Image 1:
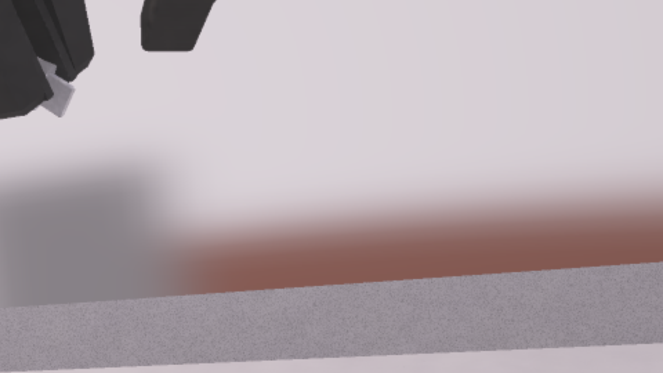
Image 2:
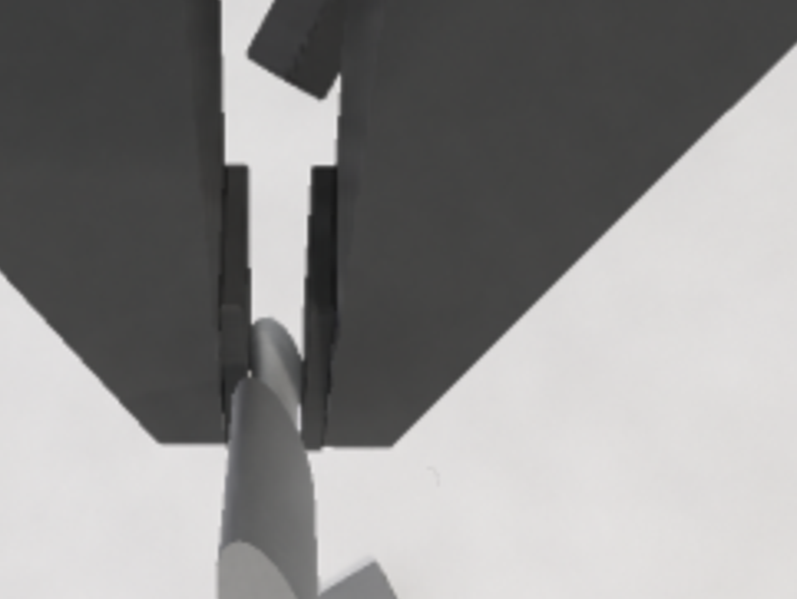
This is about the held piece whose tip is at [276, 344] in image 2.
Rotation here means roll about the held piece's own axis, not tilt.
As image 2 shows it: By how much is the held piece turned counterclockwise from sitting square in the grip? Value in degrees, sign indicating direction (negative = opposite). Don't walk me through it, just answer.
19.1

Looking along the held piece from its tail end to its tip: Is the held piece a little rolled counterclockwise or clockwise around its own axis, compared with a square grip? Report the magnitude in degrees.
Counterclockwise, 19.1 degrees

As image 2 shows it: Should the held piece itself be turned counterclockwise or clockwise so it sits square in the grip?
Clockwise

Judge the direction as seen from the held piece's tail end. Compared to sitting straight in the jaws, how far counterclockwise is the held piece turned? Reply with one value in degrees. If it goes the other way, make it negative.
19.1
